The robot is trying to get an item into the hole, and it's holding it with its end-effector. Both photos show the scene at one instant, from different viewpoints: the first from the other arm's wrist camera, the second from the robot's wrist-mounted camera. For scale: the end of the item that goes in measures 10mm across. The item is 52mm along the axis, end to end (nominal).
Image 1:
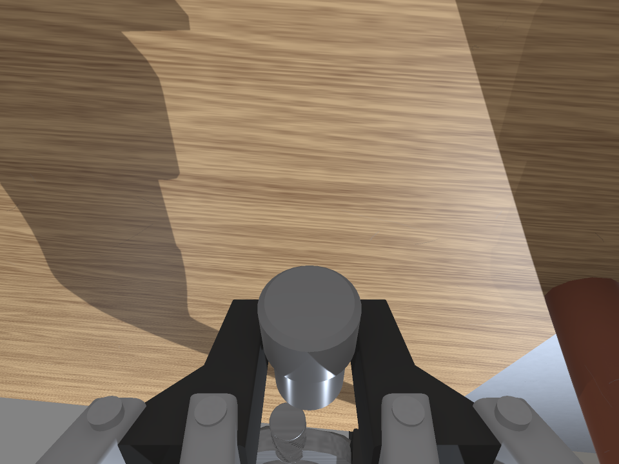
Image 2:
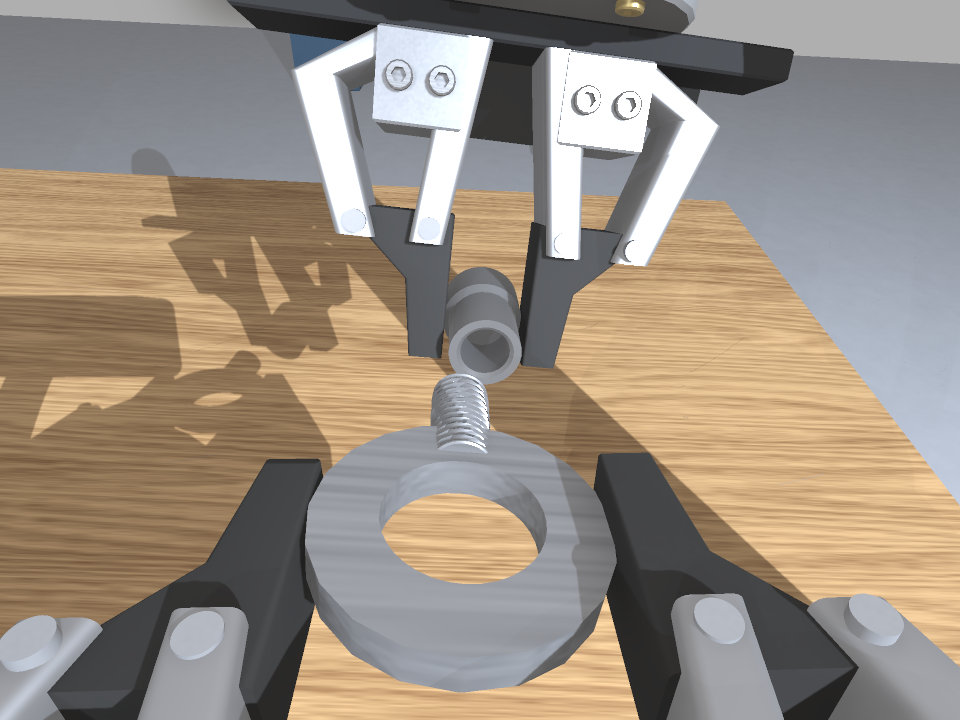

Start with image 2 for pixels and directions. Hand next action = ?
Shift the item 5.3 mm right and 3.1 mm away from the camera. Then slide it straight in.
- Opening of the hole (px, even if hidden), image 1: [309, 375]
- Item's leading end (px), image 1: [287, 420]
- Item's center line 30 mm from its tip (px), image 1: [291, 456]
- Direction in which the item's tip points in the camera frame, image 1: [0.00, -0.73, -0.69]
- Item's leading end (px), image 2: [459, 395]
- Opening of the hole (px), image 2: [485, 353]
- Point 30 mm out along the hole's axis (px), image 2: [493, 439]
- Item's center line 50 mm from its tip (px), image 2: [462, 658]
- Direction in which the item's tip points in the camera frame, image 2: [-0.04, -0.49, 0.87]
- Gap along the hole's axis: 20.8 mm
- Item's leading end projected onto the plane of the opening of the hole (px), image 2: [459, 341]
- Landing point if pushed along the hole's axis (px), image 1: [283, 384]
